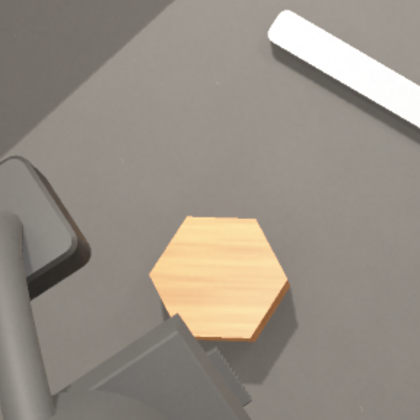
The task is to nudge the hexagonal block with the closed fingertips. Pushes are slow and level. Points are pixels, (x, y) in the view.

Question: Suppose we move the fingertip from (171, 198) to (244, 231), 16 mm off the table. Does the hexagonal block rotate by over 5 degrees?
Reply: Yes
